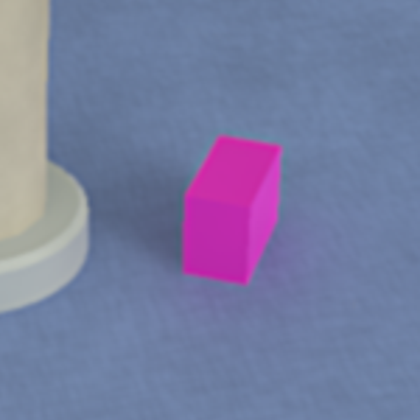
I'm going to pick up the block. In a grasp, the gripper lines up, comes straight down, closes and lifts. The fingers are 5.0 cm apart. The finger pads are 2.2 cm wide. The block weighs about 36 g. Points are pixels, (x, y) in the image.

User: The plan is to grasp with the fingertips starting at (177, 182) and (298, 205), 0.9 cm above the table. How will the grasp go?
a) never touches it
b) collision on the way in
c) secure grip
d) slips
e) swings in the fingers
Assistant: c
